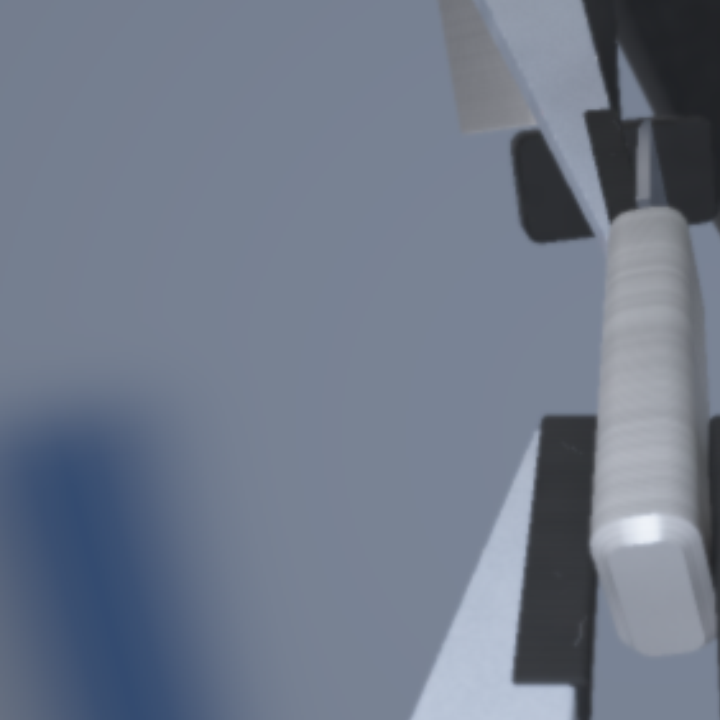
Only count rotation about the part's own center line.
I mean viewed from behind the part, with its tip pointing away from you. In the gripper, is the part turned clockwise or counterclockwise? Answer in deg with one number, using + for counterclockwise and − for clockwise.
11
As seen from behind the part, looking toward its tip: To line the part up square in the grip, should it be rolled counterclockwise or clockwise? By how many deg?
11° clockwise
